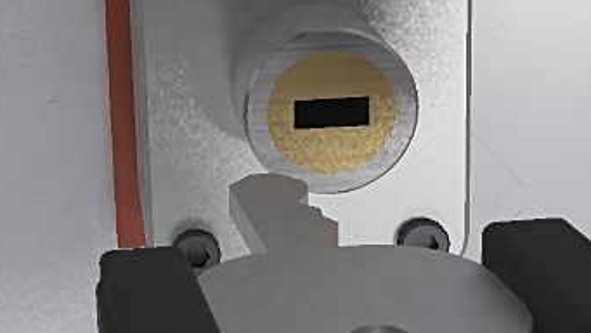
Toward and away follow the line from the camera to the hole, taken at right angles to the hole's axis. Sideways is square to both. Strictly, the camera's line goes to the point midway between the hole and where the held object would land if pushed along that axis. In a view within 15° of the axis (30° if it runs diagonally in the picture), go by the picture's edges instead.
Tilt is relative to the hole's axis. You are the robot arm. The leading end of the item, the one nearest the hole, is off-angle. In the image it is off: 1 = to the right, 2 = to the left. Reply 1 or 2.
2
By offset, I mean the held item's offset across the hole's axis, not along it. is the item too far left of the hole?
yes
